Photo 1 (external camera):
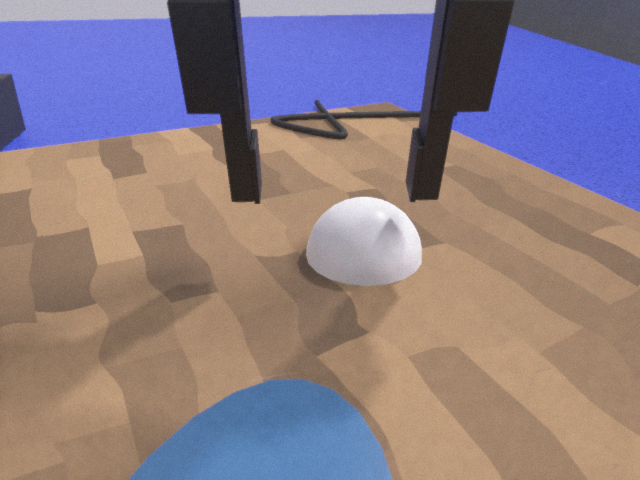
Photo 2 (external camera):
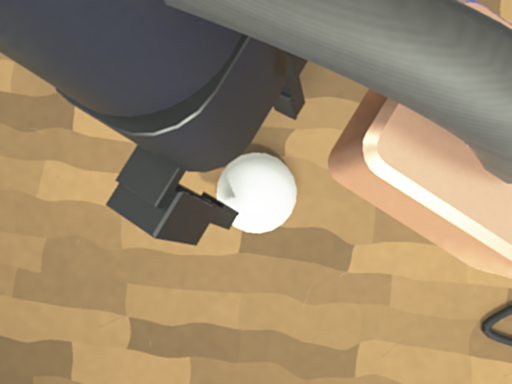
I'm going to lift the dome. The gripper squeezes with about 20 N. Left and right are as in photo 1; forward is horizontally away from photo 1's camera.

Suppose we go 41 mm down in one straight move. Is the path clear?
No.
